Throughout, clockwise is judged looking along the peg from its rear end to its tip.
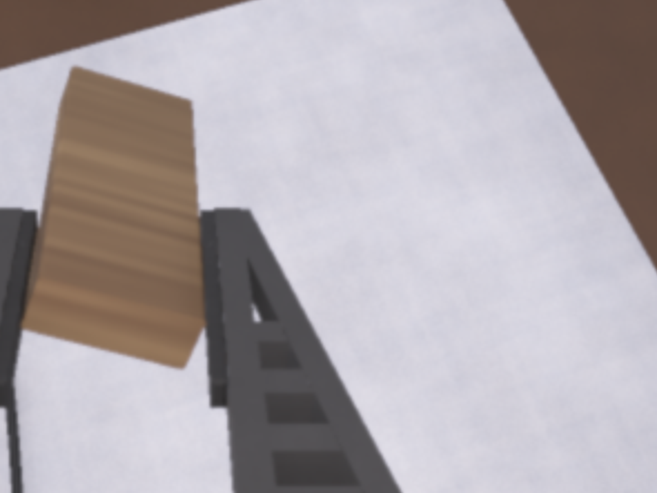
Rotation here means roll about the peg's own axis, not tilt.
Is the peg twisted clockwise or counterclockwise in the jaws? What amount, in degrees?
Clockwise, 19 degrees
